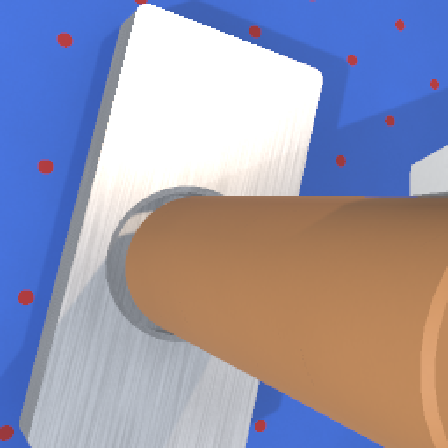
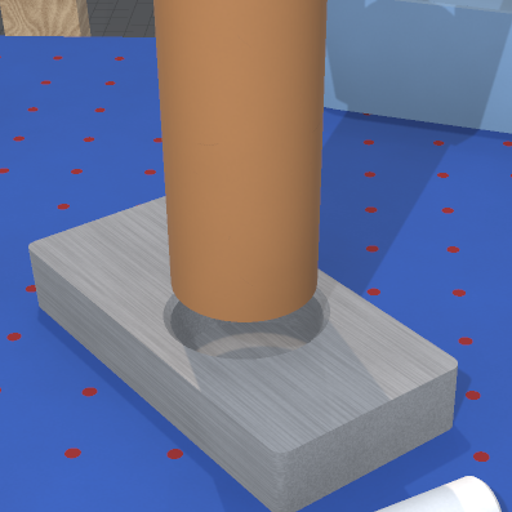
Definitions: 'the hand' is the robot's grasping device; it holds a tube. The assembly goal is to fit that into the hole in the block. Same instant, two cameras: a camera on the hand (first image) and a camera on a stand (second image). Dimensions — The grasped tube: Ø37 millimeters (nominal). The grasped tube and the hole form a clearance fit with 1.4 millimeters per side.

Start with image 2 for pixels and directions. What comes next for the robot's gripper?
It's lined up and straight, so guide it straight in.
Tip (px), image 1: [198, 265]
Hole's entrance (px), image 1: [189, 263]
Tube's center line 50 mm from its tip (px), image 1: [273, 283]
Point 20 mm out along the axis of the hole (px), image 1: [213, 266]
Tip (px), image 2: [244, 280]
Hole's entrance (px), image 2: [247, 311]
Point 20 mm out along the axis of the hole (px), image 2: [243, 242]
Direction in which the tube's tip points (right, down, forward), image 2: [-0.04, 0.75, 0.66]
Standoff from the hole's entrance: 9.5 mm
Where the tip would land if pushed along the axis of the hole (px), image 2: [246, 311]
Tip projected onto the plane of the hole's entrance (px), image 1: [188, 264]
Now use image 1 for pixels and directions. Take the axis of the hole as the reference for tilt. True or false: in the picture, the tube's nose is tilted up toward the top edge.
True
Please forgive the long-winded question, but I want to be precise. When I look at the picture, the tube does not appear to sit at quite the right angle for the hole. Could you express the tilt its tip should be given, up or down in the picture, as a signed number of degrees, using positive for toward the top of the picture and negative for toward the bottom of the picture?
-2°
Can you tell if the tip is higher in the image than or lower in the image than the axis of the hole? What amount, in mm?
Lower, 0.1 mm
